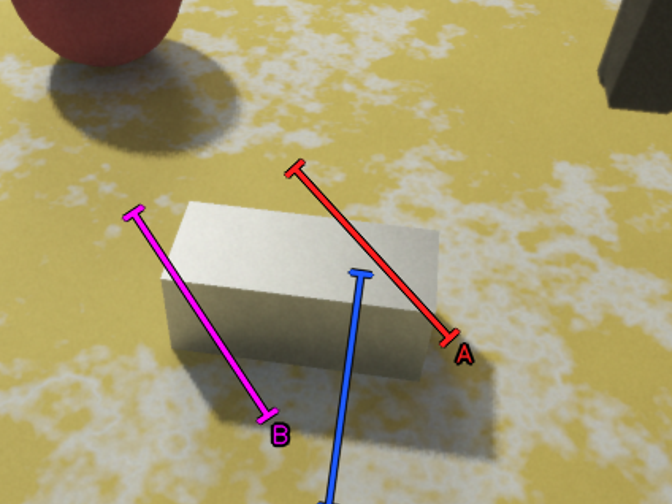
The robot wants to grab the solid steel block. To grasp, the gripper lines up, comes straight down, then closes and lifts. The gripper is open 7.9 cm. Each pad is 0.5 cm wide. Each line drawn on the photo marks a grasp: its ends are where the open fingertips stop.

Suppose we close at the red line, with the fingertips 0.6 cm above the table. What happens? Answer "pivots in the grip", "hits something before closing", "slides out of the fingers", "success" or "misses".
slides out of the fingers
